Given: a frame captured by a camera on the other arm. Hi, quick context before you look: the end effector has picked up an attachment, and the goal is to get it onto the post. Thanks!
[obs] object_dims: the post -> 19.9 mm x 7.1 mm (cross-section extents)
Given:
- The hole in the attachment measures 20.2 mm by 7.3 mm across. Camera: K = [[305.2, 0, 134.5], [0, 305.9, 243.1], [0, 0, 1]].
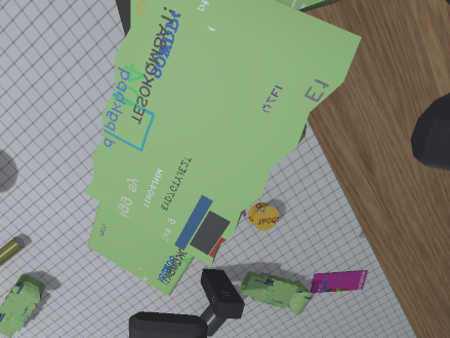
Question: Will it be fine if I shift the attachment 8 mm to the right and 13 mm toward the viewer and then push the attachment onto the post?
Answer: Not yet. Swing the attachment's tail end 19° to the left and 17° away from the viewer, pivoting on its leading end. Turn it 17° anticlockwise, as seen from its tail end. Then make that move, and push it straight on.

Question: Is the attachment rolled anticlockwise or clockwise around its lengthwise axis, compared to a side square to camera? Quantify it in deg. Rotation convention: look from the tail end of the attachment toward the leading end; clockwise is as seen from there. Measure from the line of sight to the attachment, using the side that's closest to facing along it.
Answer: 9° clockwise

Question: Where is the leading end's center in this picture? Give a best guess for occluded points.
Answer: x=137, y=257

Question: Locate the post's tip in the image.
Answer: x=167, y=317

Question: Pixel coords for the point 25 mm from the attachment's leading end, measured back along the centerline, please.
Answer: x=170, y=183

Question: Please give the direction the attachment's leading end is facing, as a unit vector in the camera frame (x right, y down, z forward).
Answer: [-0.29, 0.69, 0.66]

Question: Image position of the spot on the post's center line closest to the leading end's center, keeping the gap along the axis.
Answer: x=169, y=284

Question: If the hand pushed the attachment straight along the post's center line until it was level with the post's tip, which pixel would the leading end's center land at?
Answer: x=137, y=287
